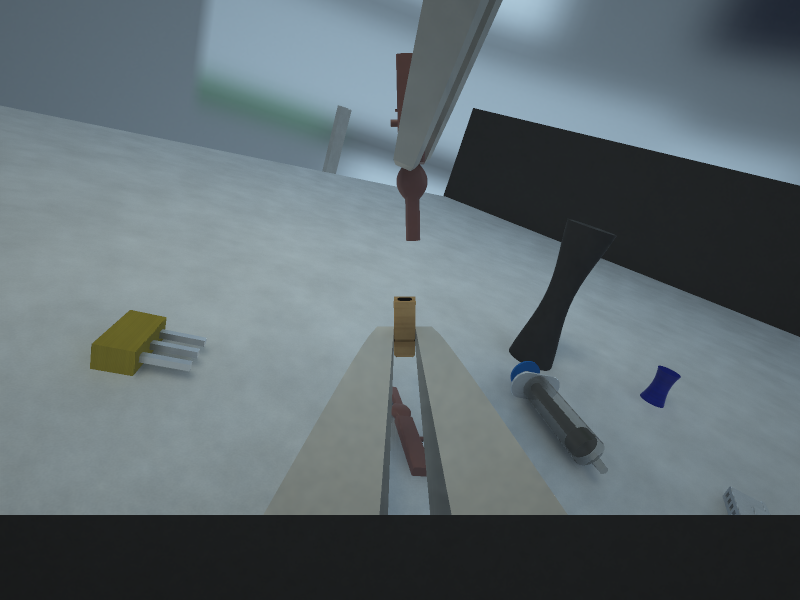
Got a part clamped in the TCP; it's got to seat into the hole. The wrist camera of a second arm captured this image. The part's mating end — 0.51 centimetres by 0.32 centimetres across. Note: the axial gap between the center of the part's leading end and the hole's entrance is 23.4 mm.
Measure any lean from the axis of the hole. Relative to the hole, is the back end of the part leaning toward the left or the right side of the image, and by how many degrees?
Toward the left side, 2 degrees

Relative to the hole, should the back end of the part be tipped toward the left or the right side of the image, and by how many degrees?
Toward the right side, 2 degrees

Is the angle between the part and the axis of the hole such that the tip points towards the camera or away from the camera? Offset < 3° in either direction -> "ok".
towards

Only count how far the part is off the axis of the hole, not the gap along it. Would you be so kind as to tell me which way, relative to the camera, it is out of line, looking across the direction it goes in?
Toward the camera

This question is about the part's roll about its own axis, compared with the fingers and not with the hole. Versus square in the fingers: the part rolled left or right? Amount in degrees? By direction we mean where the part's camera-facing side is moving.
Hard to tell from this view: somewhere between 7° left and 26° right. I'd look again from closer, or from another side.

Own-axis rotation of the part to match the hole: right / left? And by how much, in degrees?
Can't tell exactly from this view: probably between 10° left and 24° right. A closer look or another angle would help.

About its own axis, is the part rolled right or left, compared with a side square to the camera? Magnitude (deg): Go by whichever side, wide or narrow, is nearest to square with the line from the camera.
Hard to tell from this view: probably between 4° left and 29° right. A closer look or another angle would help.
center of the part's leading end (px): x=413, y=240
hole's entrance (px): x=404, y=299
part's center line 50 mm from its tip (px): x=410, y=95
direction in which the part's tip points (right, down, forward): [0.02, 0.99, 0.13]
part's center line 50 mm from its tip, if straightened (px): x=414, y=87
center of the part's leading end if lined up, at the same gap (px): x=404, y=239
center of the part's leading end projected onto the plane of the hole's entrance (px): x=412, y=301
